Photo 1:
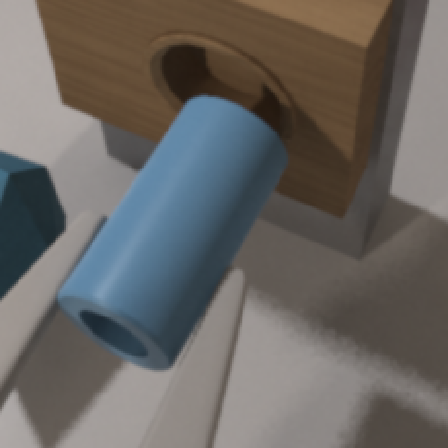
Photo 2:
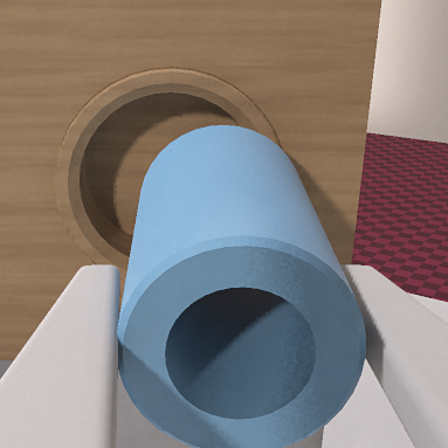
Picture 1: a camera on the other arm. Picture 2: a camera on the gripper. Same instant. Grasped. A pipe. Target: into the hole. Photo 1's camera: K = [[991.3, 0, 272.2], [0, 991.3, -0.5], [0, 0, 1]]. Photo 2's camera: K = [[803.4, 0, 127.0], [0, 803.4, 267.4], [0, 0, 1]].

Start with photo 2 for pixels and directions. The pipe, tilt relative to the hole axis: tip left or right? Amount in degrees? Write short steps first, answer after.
Tip at [220, 205]
30 mm back along its center line: [230, 281]
If it were straight, that would be at [239, 281]
The difference has a component of 8.9 px left
At about 8.14 px/mm, that's 8.9 / 8.14 = 1.1 mm
Its rear end leans asin(1.1 / 30) = 2° that way, so its tip points right
Answer: 2° right
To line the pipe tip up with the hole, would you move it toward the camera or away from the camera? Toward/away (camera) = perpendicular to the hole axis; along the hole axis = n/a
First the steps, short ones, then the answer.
Photo 2: tip at [220, 205], hole at [169, 186]
Photo 1: tip at [235, 137], hole at [216, 96]
Let g be the gap along the axis, d the offset away from photo 2's camera, and s the offset to the right in photo 2
s ≈ 7.7 mm
In photo 2 it looks 3.6 mm out along the axis: 0.29 g + 0.95 d - 0.1 s = 3.6
In photo 1 it looks 5.4 mm out along the axis: 0.87 g + 0.44 d - 0.24 s = 5.4
Solving: g = 7.1 mm, d = 2.4 mm
Answer: toward
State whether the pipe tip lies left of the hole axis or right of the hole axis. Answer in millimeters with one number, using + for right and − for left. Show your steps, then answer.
Tip at [220, 205], hole at [169, 186]
Gap along the axis ≈ 7.2 mm
Pushed straight in, it lands at [217, 191]
Its miss has a component of 46.8 px right
Scale that way ≈ 6.04 px/mm
Offset = 46.8 / 6.04 = 7.7 mm
Answer: 7.7
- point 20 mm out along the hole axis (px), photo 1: [174, 168]
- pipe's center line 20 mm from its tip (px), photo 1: [189, 211]
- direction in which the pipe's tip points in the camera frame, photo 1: [0.45, -0.68, 0.58]
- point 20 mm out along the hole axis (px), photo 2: [171, 226]
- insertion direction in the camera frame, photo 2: [0.03, -0.38, 0.92]
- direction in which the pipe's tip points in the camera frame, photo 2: [0.07, -0.39, 0.92]
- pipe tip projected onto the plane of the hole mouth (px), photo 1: [249, 112]
